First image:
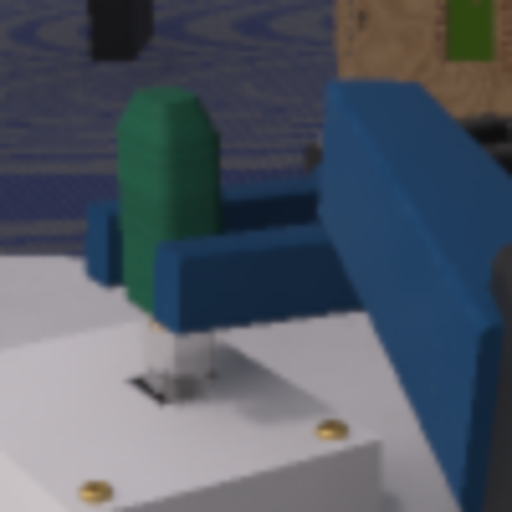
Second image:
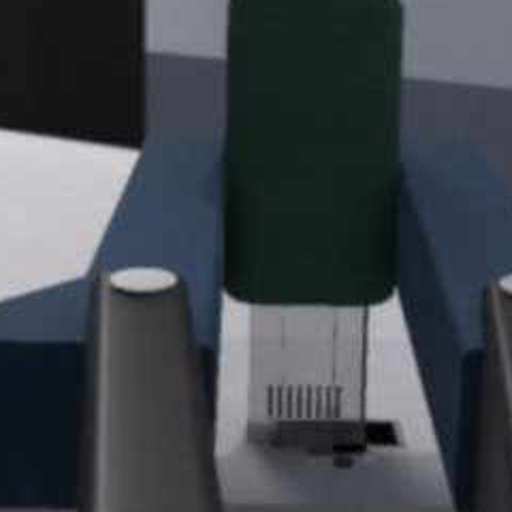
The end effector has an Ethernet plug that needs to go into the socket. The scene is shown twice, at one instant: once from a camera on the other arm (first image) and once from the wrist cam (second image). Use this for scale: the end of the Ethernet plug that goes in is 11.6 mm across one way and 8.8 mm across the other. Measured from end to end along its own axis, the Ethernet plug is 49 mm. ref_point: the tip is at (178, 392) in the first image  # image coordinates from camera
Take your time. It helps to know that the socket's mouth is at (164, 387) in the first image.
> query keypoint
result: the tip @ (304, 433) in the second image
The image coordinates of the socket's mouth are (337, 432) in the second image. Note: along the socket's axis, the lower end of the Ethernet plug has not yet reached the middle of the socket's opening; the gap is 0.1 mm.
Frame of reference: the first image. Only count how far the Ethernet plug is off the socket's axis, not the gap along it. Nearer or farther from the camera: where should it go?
farther
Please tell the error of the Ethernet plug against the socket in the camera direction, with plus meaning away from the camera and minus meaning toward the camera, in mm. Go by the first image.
-3 mm
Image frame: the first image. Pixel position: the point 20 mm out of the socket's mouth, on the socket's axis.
(159, 271)
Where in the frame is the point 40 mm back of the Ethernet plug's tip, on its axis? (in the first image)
(168, 152)
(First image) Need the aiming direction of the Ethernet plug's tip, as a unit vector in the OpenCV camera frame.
[0.07, 0.96, 0.25]
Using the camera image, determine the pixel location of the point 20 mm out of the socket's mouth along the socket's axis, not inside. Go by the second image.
(342, 241)
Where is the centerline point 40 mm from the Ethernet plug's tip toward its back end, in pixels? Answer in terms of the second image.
(313, 39)
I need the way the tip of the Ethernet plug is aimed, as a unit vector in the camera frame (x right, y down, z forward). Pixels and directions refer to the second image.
[-0.01, 0.98, 0.21]
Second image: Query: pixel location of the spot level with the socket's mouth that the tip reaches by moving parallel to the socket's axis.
(304, 435)
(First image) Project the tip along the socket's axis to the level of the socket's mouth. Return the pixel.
(178, 393)
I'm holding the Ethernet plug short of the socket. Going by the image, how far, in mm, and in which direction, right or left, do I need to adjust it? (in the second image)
3 mm, right
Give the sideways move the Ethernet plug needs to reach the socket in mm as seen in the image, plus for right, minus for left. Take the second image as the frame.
+3 mm
